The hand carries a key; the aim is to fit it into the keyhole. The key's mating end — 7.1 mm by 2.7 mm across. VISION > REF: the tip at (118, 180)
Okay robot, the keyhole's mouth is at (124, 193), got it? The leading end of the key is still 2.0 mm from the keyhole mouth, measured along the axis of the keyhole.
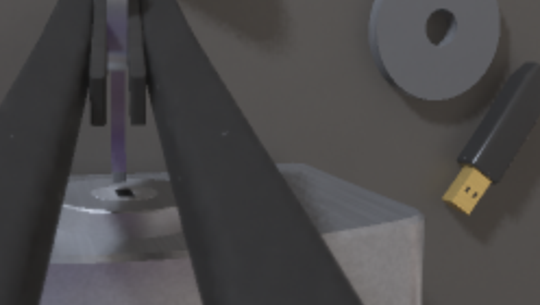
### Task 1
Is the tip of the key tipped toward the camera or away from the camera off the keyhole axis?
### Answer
Away
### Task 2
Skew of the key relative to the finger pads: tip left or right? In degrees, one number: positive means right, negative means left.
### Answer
0
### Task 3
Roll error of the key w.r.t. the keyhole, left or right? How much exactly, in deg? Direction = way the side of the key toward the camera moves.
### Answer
Unclear from this view: somewhere between 25° left and 3° right. A closer look or another angle would help.
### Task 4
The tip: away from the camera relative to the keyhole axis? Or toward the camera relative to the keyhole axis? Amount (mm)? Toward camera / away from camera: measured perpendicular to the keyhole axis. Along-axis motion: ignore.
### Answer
Away, 3 mm
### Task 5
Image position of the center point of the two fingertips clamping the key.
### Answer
(117, 12)
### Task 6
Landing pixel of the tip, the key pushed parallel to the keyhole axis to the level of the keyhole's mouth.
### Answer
(118, 190)
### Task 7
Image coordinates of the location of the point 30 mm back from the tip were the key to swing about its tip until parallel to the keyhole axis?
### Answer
(118, 36)
